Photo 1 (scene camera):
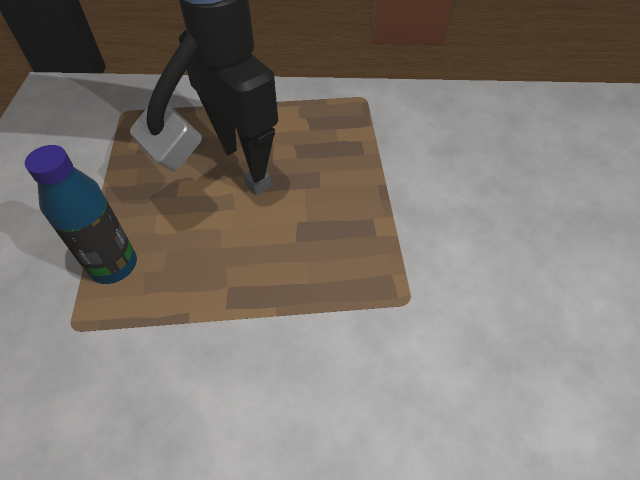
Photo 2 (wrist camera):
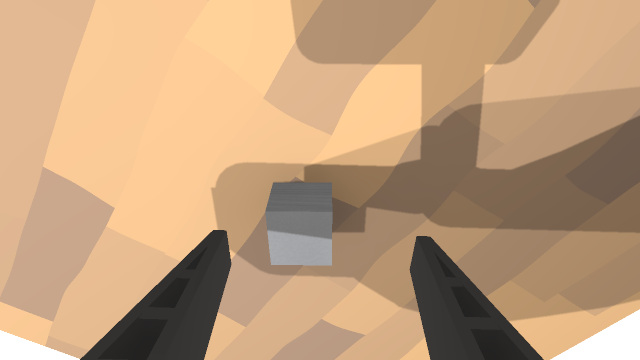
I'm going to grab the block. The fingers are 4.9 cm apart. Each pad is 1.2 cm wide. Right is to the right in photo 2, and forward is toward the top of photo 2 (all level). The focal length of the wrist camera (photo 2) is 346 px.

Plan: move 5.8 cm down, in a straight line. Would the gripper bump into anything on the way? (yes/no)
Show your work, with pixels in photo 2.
Path of the gripper's tip: (320, 250) to (323, 154)
Height above the table: 3.2 cm to -2.6 cm
After 3.3 cm, a finger hits the table at (243, 199).
Answer: yes

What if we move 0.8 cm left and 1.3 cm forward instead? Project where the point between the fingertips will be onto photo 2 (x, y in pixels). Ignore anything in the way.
(288, 209)

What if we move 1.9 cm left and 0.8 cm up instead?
(244, 271)
